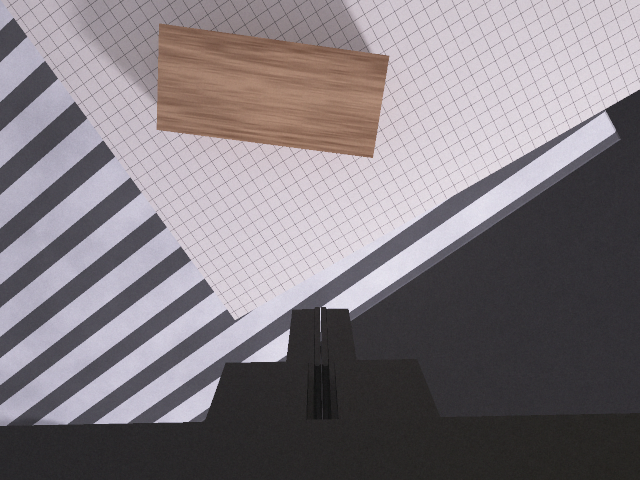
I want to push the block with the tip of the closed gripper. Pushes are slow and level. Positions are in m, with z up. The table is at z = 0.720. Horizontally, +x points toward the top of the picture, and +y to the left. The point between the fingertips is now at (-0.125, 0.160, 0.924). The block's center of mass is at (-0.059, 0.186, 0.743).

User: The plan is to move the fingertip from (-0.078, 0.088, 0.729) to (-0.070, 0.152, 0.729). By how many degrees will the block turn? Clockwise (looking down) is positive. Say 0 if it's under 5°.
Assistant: 0
